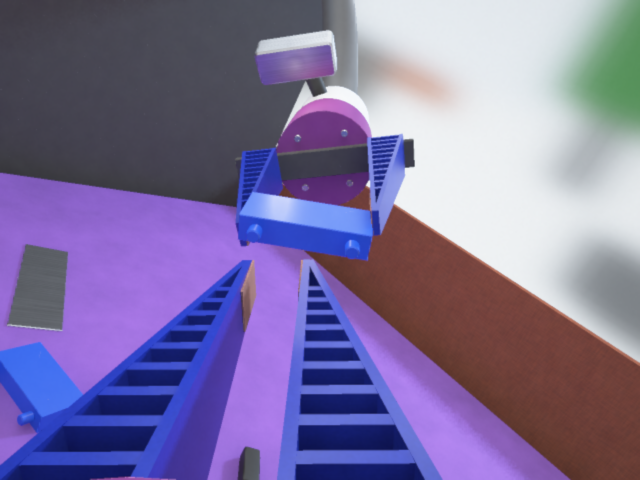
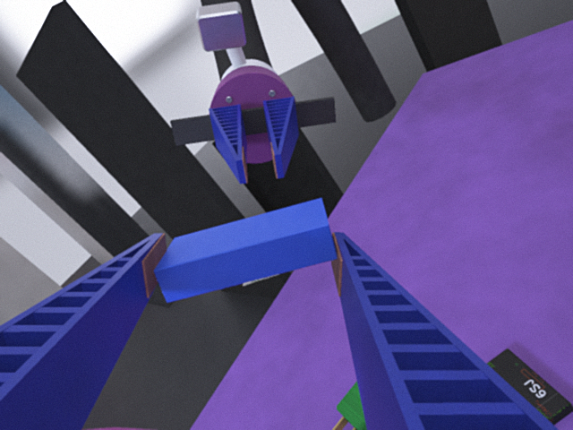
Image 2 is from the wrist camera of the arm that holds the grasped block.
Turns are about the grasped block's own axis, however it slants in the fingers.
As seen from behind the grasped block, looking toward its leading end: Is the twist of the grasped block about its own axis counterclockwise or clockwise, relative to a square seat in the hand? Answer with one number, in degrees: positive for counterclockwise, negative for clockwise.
+16

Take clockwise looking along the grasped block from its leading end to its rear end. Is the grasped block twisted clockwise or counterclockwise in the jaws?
Clockwise

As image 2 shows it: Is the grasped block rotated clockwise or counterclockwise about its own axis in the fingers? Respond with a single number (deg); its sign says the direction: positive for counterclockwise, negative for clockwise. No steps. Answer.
+16

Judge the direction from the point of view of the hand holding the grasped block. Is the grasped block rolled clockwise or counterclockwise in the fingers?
Counterclockwise
